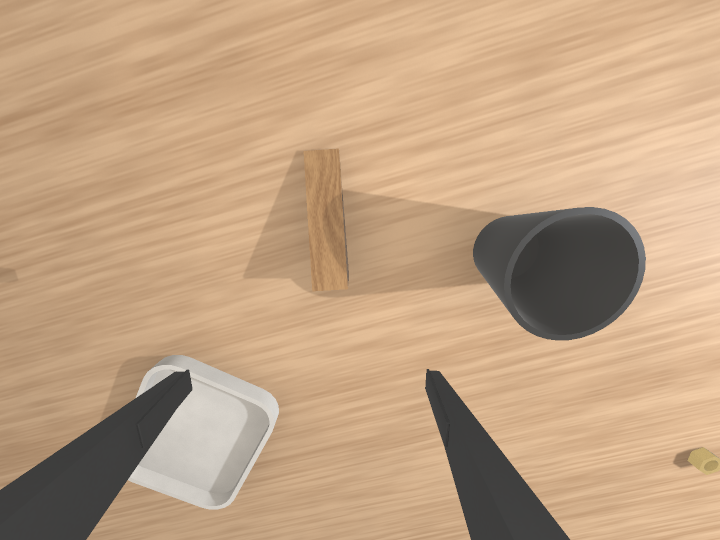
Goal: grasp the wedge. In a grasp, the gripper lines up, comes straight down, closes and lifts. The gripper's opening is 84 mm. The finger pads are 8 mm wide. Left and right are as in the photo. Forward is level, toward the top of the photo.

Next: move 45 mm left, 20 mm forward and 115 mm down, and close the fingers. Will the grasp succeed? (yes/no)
no

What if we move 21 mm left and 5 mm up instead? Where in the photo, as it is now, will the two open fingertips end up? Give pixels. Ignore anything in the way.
[120, 388] and [366, 387]

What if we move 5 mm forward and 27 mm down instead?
[223, 330] and [412, 330]

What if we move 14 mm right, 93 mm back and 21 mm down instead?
[269, 509] and [433, 508]

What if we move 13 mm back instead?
[196, 410] and [423, 409]

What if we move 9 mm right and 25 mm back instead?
[224, 435] and [445, 434]

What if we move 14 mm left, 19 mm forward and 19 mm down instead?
[174, 308] and [382, 308]

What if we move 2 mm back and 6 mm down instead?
[201, 373] and [421, 373]

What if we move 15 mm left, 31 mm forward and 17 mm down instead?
[164, 283] and [383, 283]
